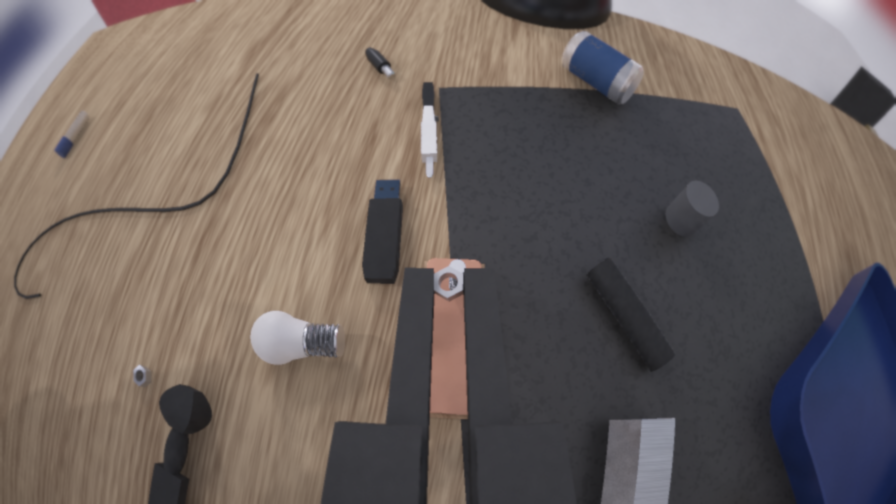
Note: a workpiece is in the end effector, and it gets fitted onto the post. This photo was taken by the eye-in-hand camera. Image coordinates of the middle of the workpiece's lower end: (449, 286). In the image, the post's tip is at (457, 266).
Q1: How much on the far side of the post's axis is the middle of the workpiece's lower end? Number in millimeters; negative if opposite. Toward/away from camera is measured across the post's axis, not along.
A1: -8
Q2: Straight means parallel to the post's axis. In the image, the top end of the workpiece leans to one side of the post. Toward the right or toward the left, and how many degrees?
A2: Toward the left, 6°
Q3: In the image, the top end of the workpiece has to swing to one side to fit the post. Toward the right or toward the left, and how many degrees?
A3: Toward the right, 6°
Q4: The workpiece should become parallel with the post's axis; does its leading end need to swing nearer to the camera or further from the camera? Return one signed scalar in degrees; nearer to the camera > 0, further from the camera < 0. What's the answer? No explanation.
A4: +1
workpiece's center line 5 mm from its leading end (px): (448, 281)
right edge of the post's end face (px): (465, 267)
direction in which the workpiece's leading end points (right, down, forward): [0.11, 0.40, 0.91]
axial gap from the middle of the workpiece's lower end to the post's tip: 1 mm
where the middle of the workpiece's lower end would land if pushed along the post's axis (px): (449, 287)
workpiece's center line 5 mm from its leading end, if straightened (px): (449, 281)
